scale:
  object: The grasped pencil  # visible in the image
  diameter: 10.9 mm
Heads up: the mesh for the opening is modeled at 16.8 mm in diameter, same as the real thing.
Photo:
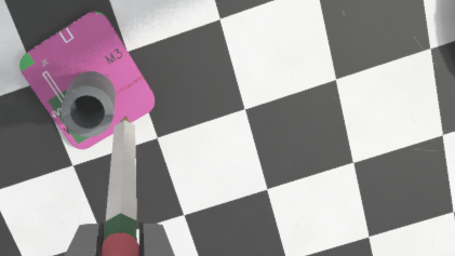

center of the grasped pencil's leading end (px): (125, 117)
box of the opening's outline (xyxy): [70, 95, 104, 128]
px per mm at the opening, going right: 2.1
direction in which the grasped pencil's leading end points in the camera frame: [-0.01, -0.41, 0.91]
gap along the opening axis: 2.3 mm
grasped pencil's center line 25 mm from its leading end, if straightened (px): (124, 133)
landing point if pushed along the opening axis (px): (125, 115)
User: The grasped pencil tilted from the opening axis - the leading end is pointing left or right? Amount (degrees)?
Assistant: 0°
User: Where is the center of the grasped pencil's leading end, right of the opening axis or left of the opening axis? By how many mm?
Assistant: 18.6 mm right
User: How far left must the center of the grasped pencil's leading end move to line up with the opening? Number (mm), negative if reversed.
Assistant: 18.6
